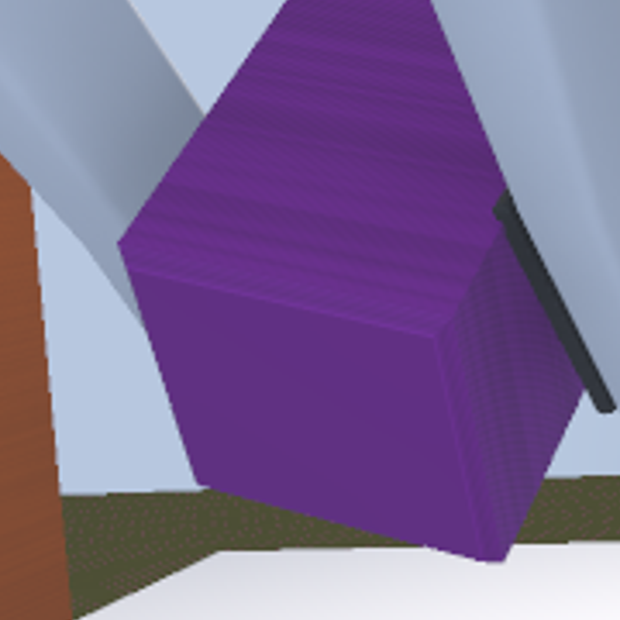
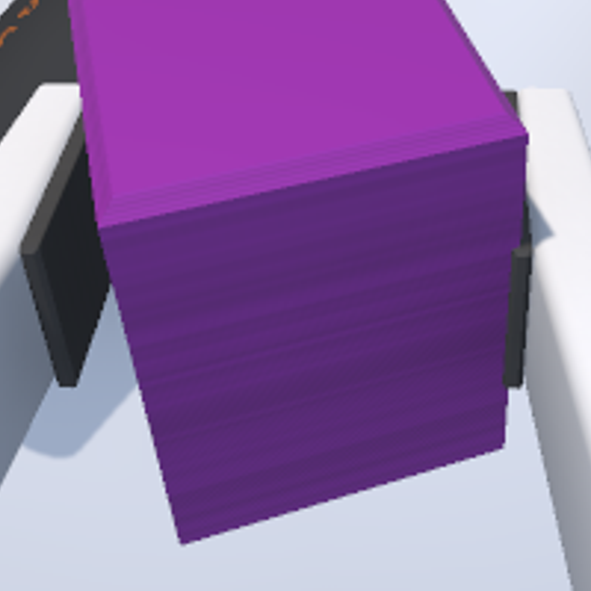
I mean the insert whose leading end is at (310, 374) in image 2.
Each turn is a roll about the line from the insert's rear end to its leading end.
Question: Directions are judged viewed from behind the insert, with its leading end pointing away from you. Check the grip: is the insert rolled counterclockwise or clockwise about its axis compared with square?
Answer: Counterclockwise
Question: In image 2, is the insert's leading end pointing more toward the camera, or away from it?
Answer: Away
